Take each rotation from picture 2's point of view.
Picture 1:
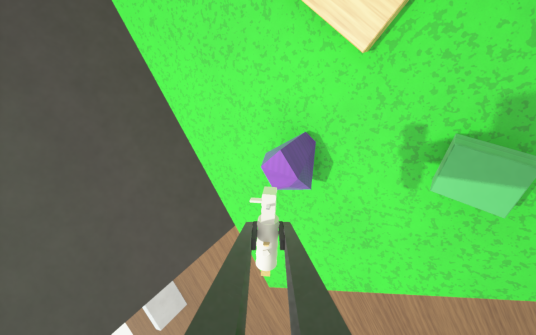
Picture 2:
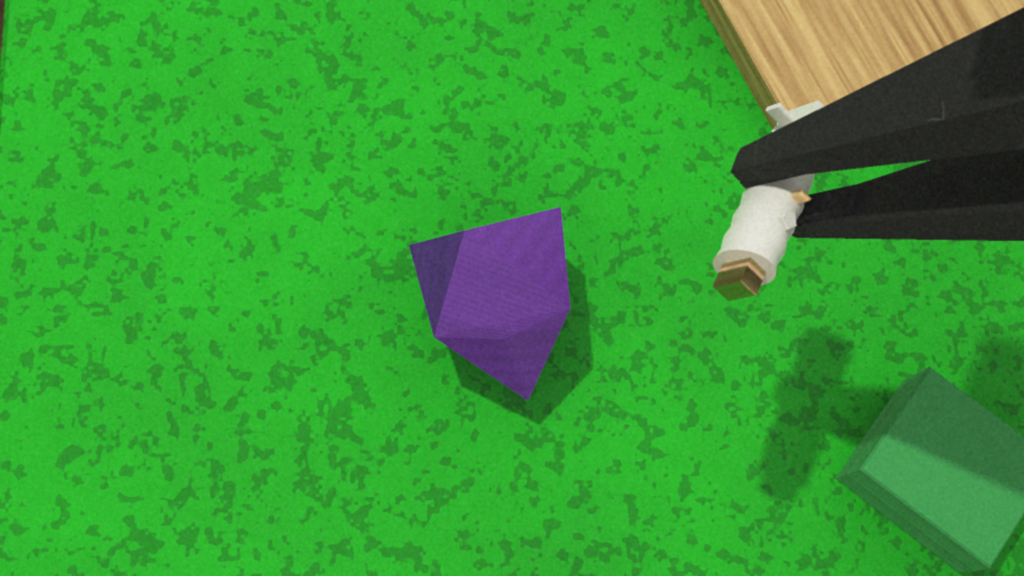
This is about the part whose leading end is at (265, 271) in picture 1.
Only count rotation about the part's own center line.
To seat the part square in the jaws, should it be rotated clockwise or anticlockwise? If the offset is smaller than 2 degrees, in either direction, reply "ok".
Clockwise
